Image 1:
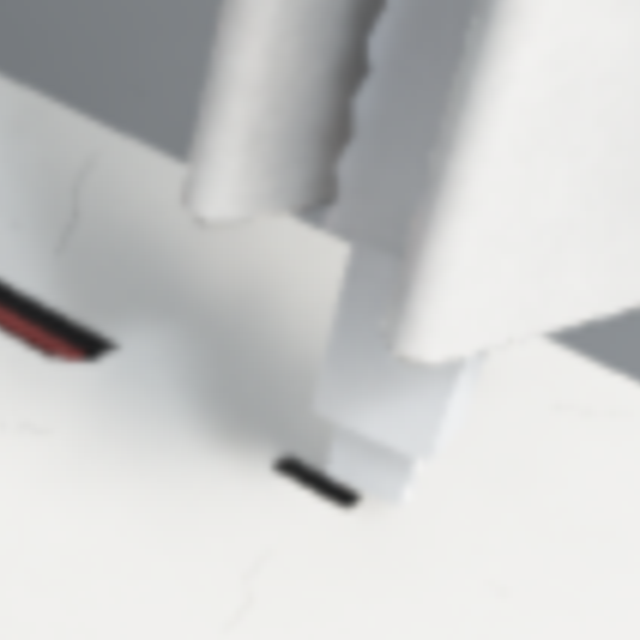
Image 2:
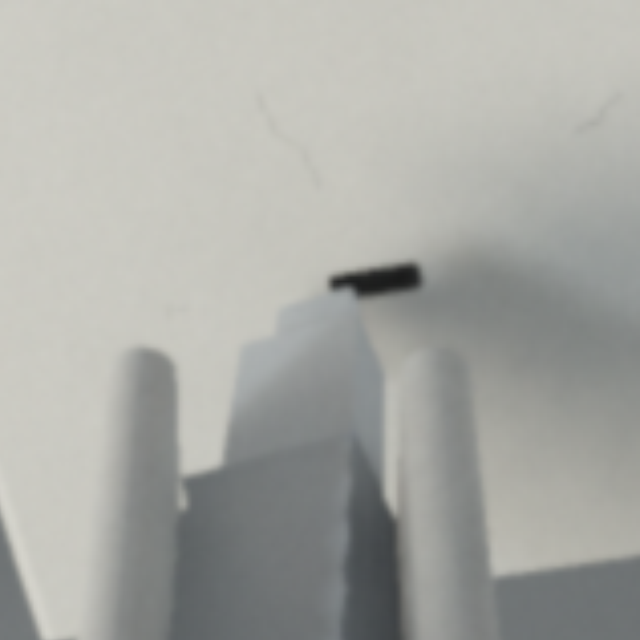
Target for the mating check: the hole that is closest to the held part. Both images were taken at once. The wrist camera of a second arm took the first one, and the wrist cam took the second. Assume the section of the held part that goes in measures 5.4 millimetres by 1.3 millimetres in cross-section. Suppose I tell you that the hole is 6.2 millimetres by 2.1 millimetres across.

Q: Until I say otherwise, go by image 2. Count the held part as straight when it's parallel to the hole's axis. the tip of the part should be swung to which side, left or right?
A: left

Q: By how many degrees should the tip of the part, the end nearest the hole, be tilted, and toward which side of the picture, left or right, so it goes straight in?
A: 3° to the left

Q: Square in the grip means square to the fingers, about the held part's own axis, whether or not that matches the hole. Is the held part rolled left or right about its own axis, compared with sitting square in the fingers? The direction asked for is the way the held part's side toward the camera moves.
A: Left

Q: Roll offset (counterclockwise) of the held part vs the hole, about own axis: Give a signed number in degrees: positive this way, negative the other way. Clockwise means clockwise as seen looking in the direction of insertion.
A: 9

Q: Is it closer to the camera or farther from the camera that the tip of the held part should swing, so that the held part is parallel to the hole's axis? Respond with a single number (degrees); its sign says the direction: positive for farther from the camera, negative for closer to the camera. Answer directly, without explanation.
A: 1

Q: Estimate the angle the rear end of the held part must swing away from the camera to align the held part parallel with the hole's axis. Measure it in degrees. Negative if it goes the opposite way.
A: -1
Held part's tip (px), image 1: x=366, y=485
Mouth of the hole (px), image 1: x=316, y=482
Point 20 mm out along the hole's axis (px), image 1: x=374, y=217
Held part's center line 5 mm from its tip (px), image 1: x=384, y=424
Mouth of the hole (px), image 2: x=375, y=281
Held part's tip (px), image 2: x=317, y=304
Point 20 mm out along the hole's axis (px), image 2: x=381, y=493
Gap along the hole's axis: 2 mm
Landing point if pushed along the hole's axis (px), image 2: x=318, y=283
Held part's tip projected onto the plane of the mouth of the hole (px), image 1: x=359, y=514
